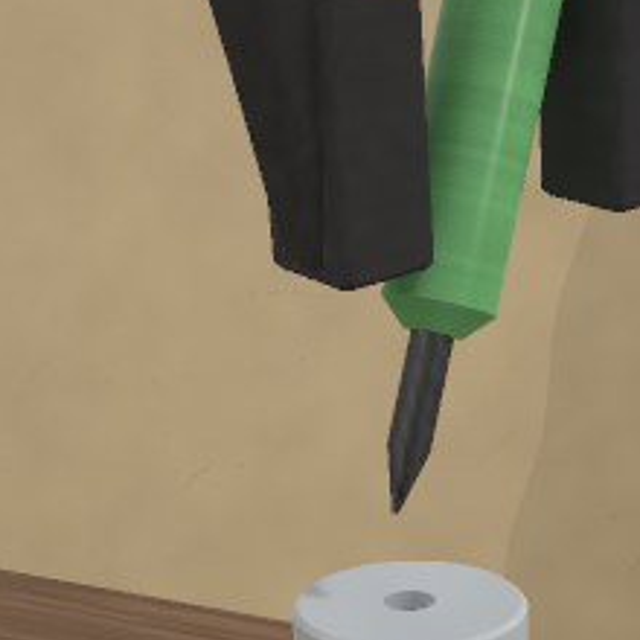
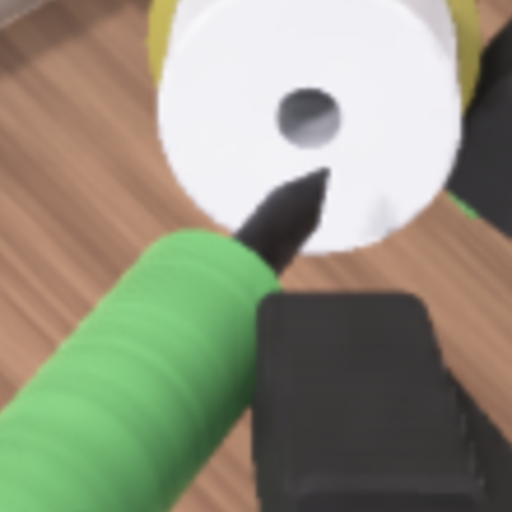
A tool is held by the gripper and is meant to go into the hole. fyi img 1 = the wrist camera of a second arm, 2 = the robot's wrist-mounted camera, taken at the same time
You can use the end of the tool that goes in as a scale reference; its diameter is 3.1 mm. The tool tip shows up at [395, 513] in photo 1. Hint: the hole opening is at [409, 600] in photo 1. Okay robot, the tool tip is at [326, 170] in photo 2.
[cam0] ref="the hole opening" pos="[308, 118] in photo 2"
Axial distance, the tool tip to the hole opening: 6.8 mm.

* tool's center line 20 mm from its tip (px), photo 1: [453, 234]
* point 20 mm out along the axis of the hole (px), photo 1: [402, 326]
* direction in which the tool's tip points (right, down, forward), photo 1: [-0.20, 0.98, -0.04]
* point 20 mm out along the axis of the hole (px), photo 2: [299, 284]
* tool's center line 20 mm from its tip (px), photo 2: [167, 363]
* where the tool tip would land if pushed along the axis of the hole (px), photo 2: [328, 119]
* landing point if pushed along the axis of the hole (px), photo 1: [397, 604]
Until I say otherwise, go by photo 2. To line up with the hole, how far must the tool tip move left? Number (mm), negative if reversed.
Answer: 1
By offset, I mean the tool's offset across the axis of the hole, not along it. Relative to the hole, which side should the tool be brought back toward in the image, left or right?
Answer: Left
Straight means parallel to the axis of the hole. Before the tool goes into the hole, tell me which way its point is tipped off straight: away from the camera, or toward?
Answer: Toward
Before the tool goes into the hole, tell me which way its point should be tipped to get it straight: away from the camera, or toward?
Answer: Away
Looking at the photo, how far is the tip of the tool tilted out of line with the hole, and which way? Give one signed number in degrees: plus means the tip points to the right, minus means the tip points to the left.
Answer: 20°
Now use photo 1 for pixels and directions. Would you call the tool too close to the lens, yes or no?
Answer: Yes
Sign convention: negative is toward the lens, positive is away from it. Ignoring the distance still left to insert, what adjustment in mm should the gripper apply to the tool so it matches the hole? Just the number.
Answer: 1
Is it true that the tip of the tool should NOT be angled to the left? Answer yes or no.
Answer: yes
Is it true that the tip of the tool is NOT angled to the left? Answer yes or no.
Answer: no
